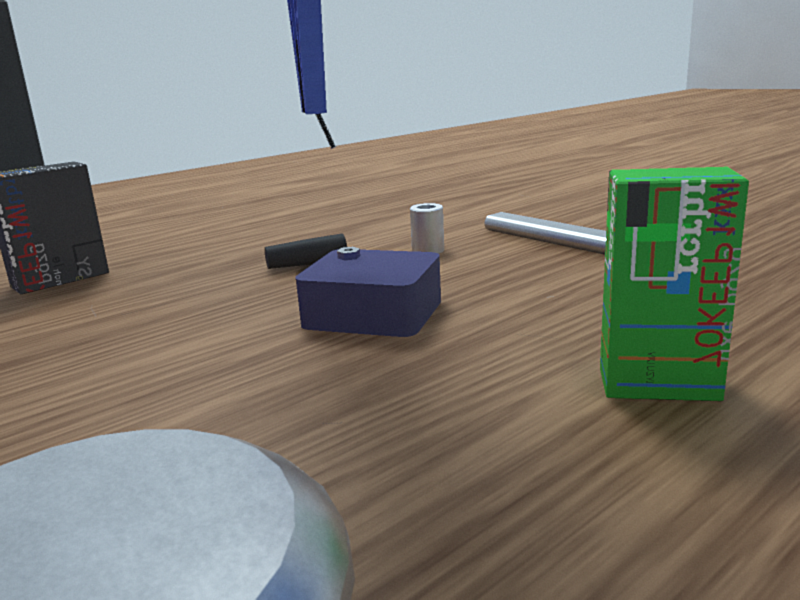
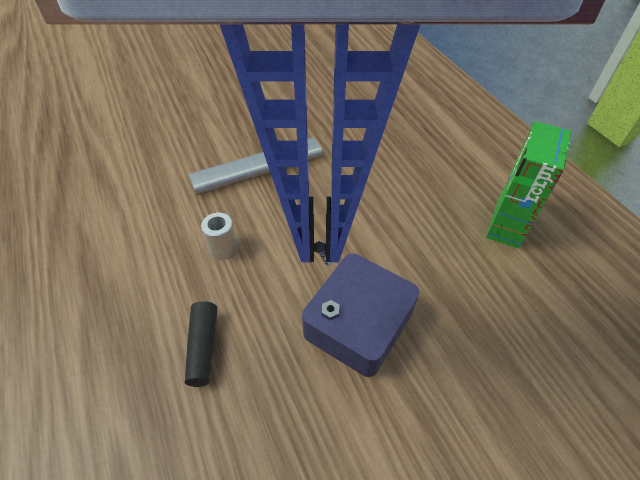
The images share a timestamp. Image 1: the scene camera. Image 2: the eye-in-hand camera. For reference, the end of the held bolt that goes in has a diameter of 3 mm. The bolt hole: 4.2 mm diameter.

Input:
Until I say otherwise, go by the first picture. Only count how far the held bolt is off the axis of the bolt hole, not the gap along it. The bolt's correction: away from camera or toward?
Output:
Toward the camera.

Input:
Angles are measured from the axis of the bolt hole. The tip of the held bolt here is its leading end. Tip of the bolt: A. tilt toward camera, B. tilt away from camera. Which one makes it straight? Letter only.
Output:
B

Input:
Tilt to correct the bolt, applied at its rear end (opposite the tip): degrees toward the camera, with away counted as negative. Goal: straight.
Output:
7°

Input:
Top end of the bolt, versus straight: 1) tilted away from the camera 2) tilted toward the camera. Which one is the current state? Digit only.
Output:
1

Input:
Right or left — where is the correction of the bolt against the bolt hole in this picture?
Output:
Right

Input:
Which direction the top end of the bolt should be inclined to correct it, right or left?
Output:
It should be inclined to the right.
